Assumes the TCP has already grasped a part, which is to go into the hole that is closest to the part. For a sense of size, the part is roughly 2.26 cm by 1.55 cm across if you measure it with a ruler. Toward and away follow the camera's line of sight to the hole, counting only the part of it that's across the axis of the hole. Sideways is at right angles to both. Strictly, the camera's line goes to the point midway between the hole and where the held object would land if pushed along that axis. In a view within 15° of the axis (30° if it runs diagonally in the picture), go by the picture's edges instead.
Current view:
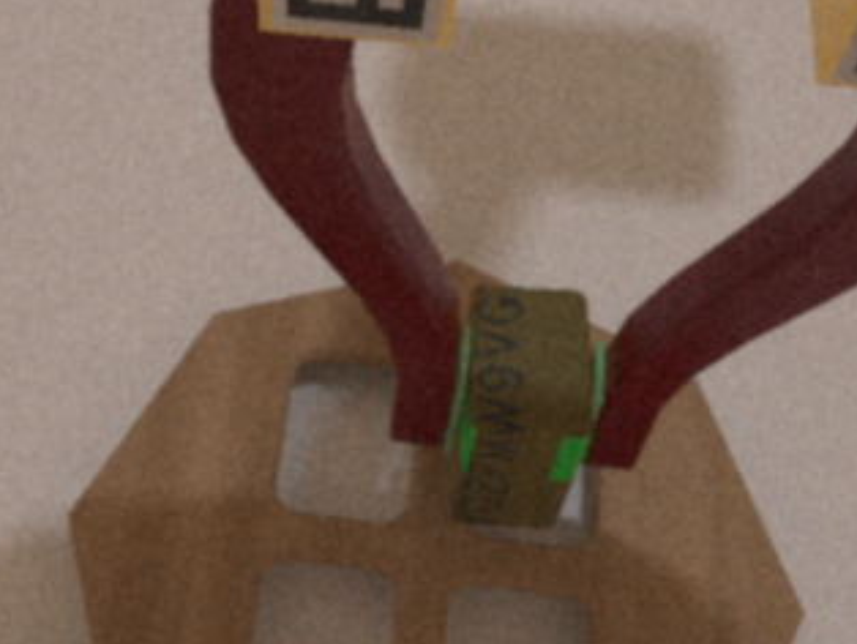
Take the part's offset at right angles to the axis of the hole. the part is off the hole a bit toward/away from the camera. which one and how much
toward, 4.4 mm

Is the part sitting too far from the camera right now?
No

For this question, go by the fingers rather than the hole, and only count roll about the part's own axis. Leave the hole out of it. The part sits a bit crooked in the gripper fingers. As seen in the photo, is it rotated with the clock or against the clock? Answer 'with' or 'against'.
against

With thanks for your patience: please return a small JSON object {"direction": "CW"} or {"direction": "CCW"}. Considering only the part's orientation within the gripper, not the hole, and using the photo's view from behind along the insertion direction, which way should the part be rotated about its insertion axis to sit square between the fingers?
{"direction": "CW"}

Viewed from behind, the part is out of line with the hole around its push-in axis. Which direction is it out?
Counterclockwise

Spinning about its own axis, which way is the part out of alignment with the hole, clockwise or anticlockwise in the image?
It's out anticlockwise.

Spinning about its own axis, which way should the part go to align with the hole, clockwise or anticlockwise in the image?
It should go clockwise.

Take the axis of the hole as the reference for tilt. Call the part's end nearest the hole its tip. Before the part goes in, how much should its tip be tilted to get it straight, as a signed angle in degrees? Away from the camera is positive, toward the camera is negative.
+2°

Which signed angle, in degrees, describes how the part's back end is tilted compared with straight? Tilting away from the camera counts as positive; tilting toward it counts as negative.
+2°

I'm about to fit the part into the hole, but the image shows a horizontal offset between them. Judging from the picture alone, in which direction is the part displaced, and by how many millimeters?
Left, 3.7 mm.

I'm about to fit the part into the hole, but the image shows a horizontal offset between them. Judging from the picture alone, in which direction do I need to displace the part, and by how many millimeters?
Right, 3.7 mm.

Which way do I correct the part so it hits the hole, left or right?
right
